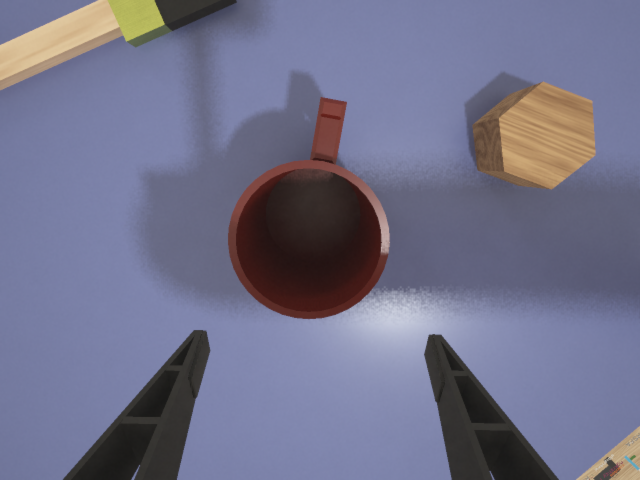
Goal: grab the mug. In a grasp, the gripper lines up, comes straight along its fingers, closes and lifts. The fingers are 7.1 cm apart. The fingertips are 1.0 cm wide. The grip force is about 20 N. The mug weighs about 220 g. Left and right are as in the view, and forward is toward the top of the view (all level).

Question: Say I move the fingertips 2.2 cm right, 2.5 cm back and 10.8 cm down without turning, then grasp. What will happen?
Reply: The fingers miss it, and close on air.

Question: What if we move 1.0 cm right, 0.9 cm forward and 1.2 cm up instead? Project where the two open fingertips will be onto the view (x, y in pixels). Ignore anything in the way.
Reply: (229, 328) and (470, 333)

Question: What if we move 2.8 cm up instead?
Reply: (181, 384) and (453, 389)

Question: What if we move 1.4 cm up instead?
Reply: (196, 359) and (437, 364)

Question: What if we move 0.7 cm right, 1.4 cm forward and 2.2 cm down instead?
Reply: (240, 280) and (431, 284)
